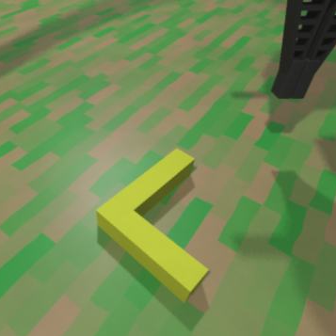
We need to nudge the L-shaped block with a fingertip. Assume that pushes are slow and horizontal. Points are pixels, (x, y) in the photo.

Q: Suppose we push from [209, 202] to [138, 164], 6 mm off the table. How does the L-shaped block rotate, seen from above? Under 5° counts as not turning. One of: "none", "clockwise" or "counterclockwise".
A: counterclockwise
